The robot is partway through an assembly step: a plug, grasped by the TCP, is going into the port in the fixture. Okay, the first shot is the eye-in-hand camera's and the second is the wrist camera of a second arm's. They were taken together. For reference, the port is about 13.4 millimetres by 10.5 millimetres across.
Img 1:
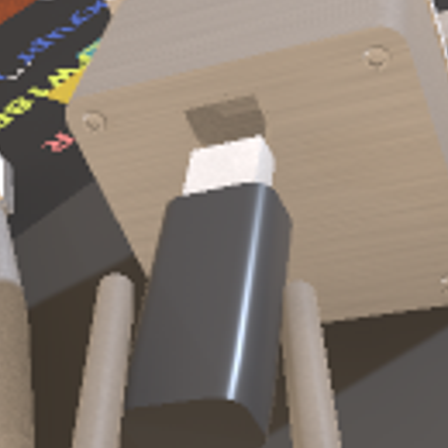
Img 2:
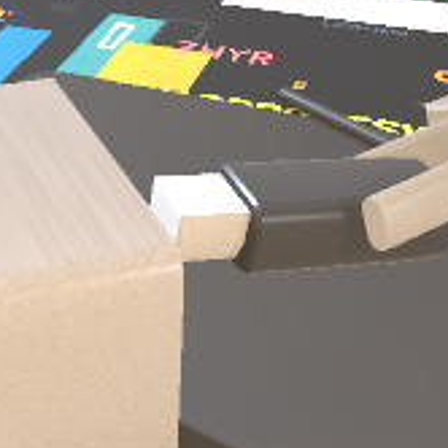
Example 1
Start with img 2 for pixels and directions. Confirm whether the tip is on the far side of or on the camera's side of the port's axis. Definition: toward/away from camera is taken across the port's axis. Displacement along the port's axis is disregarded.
far side
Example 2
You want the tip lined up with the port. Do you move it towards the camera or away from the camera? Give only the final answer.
towards
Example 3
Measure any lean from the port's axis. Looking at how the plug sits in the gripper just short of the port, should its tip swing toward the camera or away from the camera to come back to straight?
Its tip should swing 3° away from the camera.
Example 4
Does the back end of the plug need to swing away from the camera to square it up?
No
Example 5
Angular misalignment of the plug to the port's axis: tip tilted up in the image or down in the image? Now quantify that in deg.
6° up
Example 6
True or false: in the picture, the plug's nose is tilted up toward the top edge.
True
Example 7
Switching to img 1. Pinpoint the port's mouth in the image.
(229, 126)
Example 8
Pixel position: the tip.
(237, 162)
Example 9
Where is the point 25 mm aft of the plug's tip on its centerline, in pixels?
(218, 278)
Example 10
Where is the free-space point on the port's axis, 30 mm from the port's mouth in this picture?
(198, 239)
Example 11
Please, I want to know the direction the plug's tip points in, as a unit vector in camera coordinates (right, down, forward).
[0.14, -0.62, 0.77]
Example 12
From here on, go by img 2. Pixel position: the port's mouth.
(113, 231)
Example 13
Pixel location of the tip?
(162, 222)
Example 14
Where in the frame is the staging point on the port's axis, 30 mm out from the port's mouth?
(286, 200)
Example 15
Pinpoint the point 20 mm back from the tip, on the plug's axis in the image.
(273, 215)
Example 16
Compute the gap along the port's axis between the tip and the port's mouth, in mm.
9.4
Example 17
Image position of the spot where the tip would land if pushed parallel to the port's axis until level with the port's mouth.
(107, 232)
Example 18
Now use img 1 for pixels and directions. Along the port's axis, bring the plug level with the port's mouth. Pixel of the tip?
(245, 130)
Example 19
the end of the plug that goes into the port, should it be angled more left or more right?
right
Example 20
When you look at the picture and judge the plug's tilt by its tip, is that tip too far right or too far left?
The tip is too far left.
